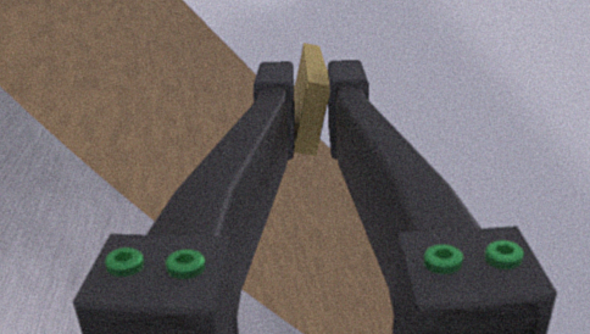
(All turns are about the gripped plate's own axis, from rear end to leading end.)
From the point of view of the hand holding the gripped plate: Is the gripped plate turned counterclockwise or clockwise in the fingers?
Clockwise
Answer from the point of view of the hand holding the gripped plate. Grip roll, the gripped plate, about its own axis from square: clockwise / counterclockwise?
Clockwise
